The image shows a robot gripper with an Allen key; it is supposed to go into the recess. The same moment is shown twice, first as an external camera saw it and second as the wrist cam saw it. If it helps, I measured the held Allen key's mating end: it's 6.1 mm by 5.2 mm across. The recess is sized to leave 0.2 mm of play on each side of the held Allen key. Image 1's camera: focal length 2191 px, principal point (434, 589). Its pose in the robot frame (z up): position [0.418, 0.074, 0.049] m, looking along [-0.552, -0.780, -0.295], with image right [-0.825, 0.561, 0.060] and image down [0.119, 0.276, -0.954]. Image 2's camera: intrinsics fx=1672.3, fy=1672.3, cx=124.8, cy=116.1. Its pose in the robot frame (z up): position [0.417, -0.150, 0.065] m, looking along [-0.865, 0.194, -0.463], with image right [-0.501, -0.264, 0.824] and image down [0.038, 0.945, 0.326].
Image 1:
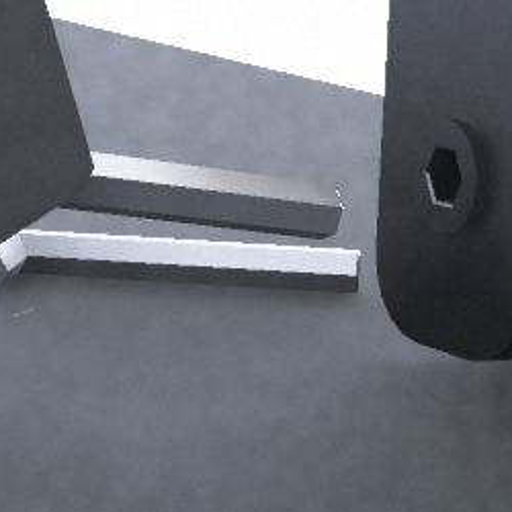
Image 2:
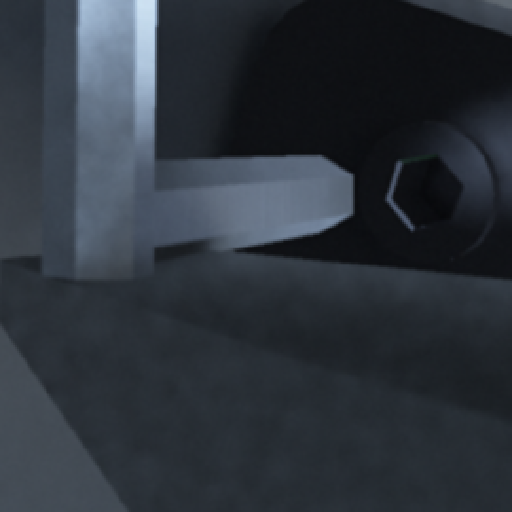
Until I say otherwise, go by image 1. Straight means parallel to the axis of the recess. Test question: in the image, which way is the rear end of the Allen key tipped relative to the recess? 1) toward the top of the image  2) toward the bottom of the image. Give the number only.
1

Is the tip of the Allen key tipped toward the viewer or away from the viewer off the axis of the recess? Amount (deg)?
5 deg toward

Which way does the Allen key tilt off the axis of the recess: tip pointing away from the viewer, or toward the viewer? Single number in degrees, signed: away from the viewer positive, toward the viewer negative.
-5

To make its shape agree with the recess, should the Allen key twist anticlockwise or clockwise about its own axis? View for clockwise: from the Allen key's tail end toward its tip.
Clockwise

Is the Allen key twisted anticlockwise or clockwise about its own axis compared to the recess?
Anticlockwise

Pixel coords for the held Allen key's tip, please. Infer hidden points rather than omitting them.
(331, 212)

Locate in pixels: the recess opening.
(443, 176)

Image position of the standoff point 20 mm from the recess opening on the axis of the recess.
(284, 179)

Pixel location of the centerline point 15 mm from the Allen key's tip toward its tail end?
(200, 196)

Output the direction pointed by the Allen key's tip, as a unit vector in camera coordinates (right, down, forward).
[0.86, 0.03, 0.51]

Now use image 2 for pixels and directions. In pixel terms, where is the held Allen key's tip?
(321, 193)

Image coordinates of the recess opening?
(424, 192)

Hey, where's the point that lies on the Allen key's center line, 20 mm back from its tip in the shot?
(245, 202)

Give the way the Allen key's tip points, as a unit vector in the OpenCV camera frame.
[0.37, 0.01, 0.93]

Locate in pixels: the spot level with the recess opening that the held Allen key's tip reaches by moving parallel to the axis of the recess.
(386, 181)

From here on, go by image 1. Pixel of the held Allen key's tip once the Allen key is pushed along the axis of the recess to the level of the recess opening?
(442, 209)
